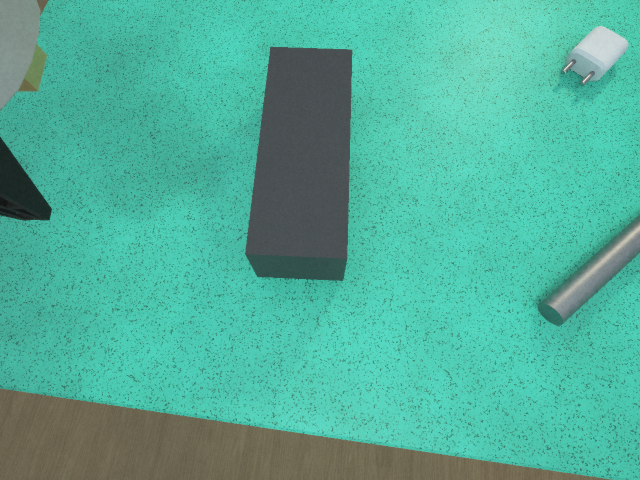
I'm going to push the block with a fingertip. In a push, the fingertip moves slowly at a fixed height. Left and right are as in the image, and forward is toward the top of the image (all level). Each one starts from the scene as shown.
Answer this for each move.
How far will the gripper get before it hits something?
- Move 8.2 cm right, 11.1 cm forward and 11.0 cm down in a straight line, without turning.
About 14.5 cm
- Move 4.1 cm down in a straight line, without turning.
All the way
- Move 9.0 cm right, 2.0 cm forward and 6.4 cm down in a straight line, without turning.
All the way
